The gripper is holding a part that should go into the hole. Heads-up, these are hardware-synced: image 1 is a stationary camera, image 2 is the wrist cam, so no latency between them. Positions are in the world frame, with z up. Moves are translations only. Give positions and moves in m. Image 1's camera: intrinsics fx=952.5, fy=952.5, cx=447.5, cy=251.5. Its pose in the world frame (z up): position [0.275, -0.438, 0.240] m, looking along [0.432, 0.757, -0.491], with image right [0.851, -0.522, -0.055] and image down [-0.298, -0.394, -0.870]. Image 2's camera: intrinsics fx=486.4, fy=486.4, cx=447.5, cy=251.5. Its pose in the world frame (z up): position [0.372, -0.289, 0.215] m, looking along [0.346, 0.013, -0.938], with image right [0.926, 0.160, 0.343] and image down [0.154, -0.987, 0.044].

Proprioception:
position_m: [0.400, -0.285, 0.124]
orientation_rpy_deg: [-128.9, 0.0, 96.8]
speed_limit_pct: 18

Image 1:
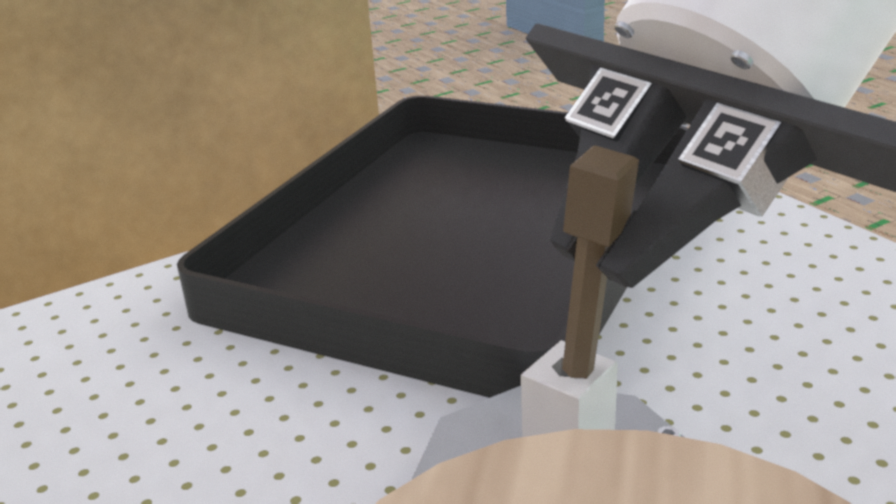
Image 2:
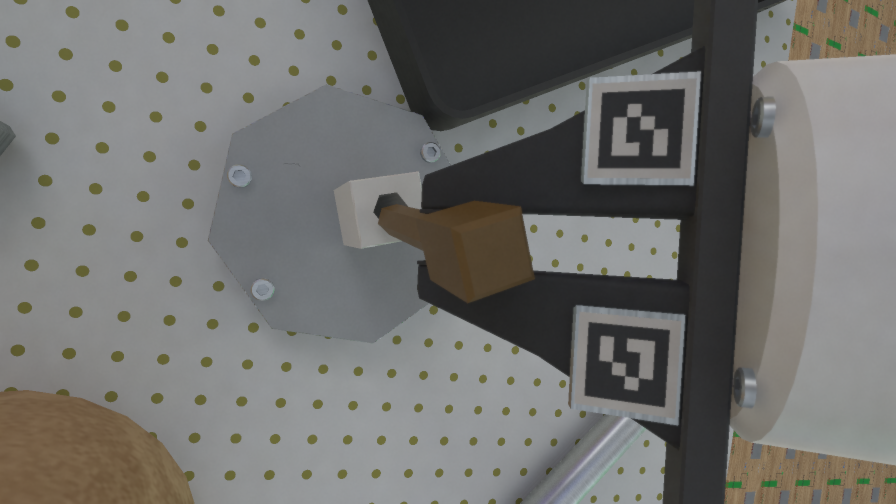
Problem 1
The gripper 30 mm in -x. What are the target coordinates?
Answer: [0.370, -0.285, 0.124]
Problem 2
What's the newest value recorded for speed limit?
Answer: 18%
